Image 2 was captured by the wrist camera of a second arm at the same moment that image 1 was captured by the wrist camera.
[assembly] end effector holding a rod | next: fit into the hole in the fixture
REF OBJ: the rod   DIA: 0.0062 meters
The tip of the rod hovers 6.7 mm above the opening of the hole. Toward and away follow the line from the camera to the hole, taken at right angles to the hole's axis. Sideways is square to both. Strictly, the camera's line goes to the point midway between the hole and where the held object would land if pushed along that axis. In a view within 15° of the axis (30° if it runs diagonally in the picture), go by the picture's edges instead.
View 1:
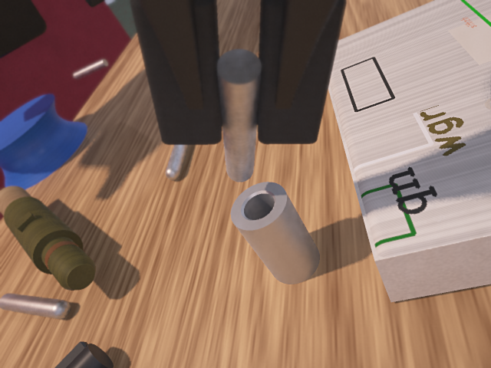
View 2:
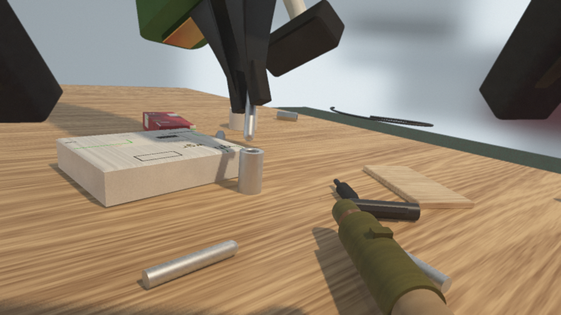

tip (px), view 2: [248, 140]
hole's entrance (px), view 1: [258, 205]
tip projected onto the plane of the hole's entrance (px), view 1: [252, 192]
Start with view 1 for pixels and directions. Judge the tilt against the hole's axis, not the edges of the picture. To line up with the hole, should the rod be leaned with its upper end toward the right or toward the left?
Its upper end should be leaned toward the left.
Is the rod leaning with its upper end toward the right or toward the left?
Its upper end is leaning toward the right.
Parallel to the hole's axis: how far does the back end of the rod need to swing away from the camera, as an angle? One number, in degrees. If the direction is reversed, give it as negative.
+32
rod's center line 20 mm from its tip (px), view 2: [250, 108]
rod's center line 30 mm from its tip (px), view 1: [239, 94]
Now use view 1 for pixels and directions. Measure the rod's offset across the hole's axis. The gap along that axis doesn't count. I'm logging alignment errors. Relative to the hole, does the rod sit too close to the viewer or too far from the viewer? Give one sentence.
It sits too far from the viewer.
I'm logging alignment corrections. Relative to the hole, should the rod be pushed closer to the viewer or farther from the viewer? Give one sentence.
It should be pushed closer to the viewer.
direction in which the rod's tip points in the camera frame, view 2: [-0.04, 0.94, -0.33]
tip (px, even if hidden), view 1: [240, 174]
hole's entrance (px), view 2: [251, 150]
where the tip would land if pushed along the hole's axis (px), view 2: [247, 152]
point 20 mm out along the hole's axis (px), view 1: [217, 142]
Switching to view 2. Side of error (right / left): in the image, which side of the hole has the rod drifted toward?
Left
